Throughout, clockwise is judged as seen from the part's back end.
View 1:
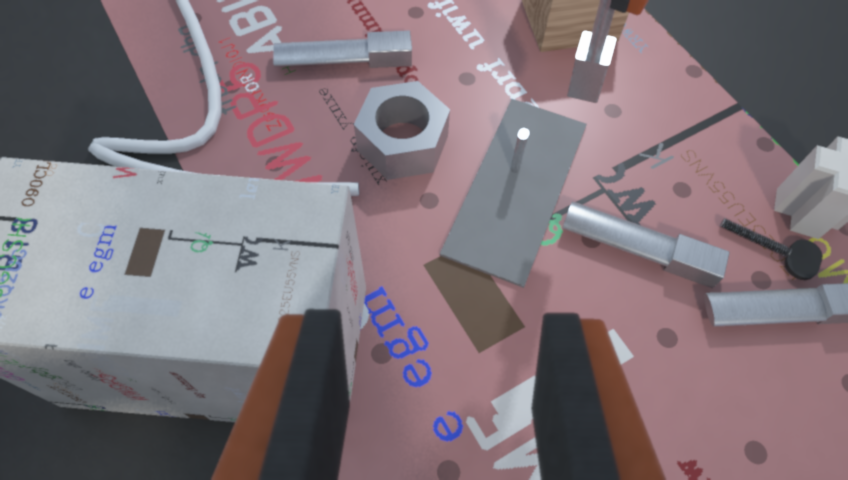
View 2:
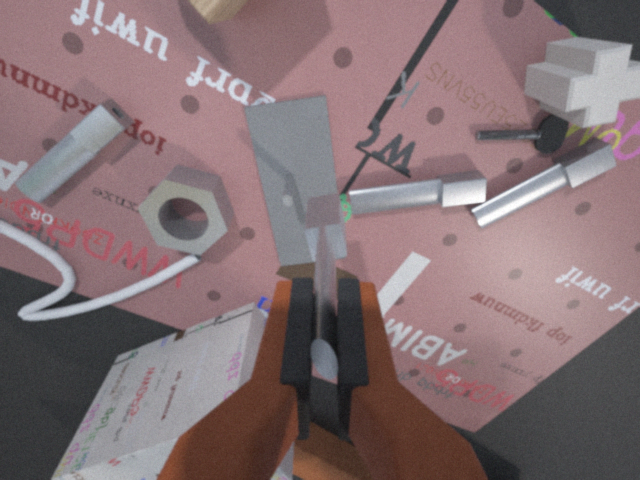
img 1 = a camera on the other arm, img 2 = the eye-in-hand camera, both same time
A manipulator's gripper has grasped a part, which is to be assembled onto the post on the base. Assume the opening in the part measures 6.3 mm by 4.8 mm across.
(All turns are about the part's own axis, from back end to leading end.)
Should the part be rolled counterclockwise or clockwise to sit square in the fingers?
clockwise
